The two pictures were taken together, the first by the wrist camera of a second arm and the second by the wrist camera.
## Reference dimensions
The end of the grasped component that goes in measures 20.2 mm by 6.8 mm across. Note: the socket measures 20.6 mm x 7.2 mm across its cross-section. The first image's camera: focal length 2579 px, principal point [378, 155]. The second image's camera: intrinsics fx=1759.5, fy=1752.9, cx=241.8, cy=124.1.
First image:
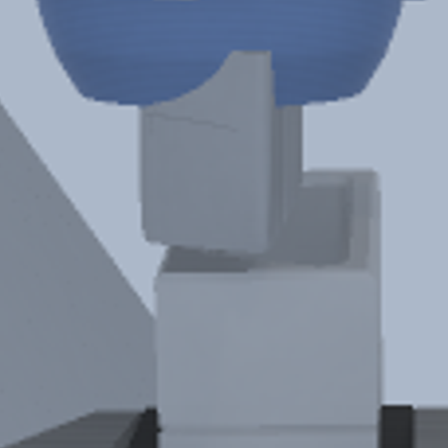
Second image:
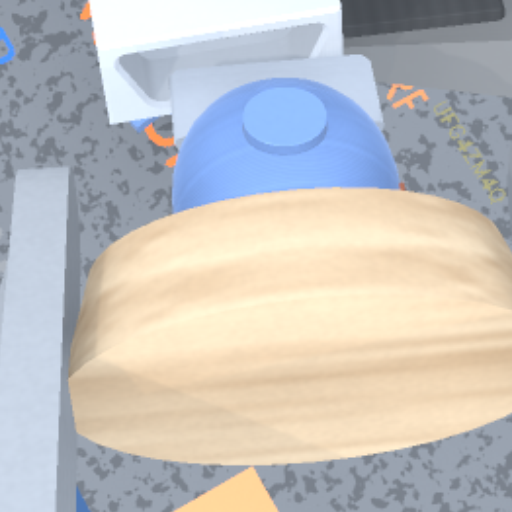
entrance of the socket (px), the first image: [276, 216]
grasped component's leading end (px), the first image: [223, 220]
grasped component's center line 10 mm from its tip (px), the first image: [221, 32]
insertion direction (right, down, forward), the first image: [0.01, 0.98, 0.21]
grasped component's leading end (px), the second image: [269, 85]
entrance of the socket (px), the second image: [224, 68]
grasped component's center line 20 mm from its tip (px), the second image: [291, 230]
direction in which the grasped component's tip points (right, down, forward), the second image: [-0.09, -0.69, 0.72]
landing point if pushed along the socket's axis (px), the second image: [268, 79]
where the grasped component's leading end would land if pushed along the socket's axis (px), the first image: [223, 236]

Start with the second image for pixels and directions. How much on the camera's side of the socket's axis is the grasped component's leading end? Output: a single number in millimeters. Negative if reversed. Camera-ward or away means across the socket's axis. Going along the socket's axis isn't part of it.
-3

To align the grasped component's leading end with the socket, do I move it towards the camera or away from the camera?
towards

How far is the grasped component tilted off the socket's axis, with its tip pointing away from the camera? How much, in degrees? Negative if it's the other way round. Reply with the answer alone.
1

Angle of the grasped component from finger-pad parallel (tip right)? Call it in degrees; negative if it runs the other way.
-2

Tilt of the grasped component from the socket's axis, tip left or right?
right

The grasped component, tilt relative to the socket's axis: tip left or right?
right

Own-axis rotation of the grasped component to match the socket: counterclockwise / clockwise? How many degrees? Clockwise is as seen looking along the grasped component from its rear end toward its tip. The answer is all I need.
2 degrees counterclockwise

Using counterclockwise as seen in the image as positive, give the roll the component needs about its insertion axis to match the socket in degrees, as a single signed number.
2

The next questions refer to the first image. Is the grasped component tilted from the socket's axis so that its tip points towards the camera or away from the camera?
towards
